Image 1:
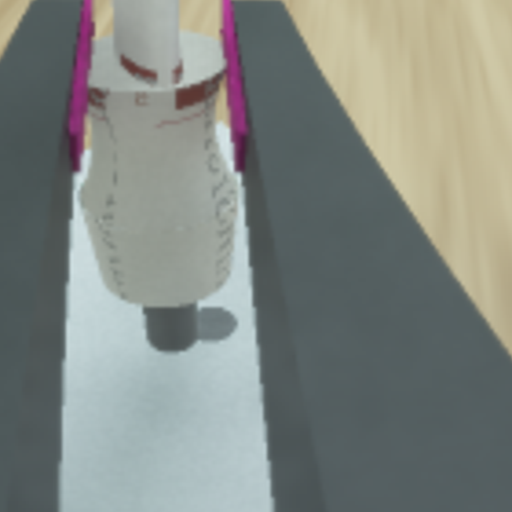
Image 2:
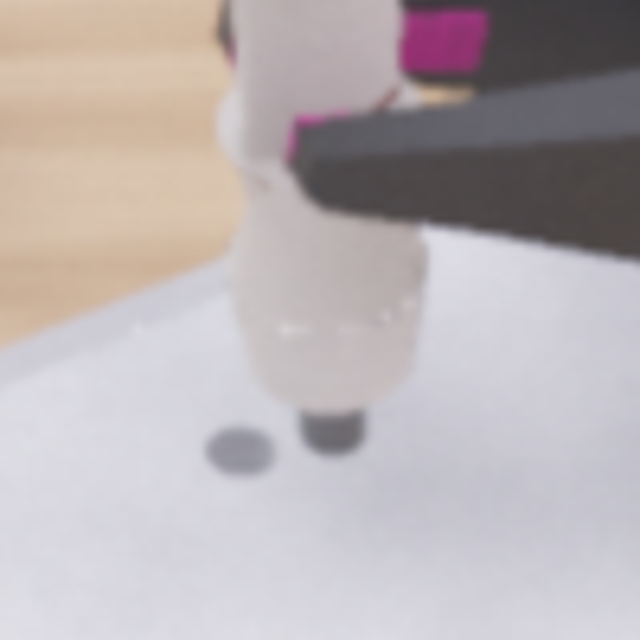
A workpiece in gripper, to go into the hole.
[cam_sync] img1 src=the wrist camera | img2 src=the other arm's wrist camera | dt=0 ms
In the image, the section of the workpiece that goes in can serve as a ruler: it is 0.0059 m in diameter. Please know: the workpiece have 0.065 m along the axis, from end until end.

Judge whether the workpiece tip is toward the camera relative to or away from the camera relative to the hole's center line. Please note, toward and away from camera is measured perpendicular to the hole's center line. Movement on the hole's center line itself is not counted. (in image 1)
Toward

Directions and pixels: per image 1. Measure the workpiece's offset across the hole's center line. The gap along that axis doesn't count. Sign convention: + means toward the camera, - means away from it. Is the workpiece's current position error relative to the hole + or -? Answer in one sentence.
The error is +.

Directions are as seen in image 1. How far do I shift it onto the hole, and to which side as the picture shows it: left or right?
4.4 mm to the right

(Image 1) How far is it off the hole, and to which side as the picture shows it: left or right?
4.4 mm to the left

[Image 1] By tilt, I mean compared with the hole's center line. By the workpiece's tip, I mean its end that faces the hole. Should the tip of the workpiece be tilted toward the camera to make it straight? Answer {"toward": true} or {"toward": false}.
{"toward": false}

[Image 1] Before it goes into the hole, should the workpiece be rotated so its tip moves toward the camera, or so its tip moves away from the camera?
It should be rotated so its tip moves away from the camera.
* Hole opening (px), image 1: (210, 324)
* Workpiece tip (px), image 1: (173, 337)
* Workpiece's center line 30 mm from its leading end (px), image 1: (150, 98)
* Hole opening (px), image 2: (241, 451)
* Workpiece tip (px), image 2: (333, 433)
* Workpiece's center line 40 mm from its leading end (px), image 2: (318, 62)
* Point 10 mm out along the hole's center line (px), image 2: (245, 365)
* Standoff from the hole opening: 4.5 mm
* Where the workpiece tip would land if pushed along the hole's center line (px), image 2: (330, 472)
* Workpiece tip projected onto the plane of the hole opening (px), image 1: (176, 364)

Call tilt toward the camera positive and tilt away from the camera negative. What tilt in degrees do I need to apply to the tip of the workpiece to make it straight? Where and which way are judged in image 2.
+2°

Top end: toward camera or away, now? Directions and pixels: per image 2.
toward
